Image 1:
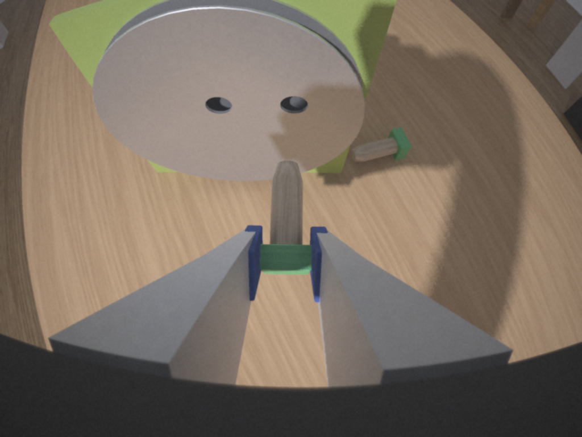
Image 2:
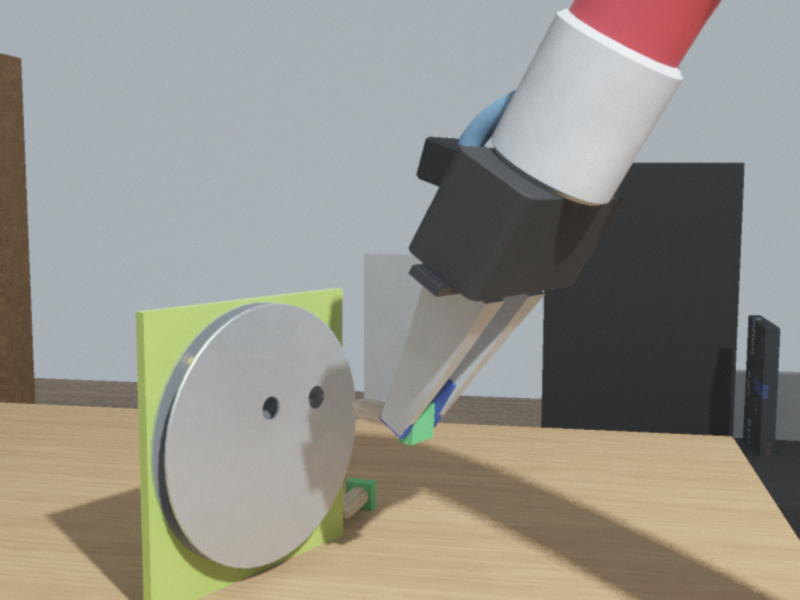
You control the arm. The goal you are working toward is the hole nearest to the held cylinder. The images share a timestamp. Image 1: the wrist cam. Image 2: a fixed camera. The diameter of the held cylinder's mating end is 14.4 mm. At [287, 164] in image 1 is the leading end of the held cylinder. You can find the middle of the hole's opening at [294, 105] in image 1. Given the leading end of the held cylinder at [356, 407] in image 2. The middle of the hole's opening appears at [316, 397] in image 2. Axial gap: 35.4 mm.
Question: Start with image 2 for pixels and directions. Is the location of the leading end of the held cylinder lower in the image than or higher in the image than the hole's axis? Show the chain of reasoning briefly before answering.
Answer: Tip at [356, 407], hole at [316, 397]
Gap along the axis ≈ 35.4 mm
Pushed straight in, it lands at [313, 399]
Its miss has a component of 3.0 px down in the image
Scale that way ≈ 1.6 px/mm
Offset = 3.0 / 1.6 = 1.9 mm
Final answer: lower

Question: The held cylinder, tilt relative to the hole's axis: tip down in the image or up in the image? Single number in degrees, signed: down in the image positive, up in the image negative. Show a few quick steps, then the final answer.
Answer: Tip at [356, 407]
50 mm back along its center line: [423, 424]
If it were straight, that would be at [423, 419]
The difference has a component of 4.9 px down in the image
At about 1.75 px/mm, that's 4.9 / 1.75 = 2.8 mm
Its tail end leans asin(2.8 / 50) = 3° that way, so its tip points up in the image
Final answer: -3

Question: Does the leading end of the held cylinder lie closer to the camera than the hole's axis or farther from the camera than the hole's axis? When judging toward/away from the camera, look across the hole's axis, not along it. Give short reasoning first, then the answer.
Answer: Image 2: tip at [356, 407], hole at [316, 397]
Image 1: tip at [287, 164], hole at [294, 105]
Let g be the gap along the axis, d the offset away from image 2's camera, and s the offset downward in image 2
s ≈ 1.9 mm
In image 2 it looks 25.3 mm out along the axis: 0.75 g + 0.66 d = 25.3
In image 1 it looks -2.6 mm across the axis (right is positive): 0.96 d - 0.29 s = -2.6
Solving: g = 35.6 mm, d = -2.1 mm
Final answer: closer
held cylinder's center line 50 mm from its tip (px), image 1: [285, 272]
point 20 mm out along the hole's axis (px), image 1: [293, 136]
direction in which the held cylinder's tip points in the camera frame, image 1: [0.01, -0.97, 0.26]
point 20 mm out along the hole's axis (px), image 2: [340, 401]
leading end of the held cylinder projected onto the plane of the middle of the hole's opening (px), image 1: [289, 106]

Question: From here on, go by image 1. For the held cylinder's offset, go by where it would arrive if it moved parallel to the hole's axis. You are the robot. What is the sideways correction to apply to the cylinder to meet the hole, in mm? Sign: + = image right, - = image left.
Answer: +2.6 mm

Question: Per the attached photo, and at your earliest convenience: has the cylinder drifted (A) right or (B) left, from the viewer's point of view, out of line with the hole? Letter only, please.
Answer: B
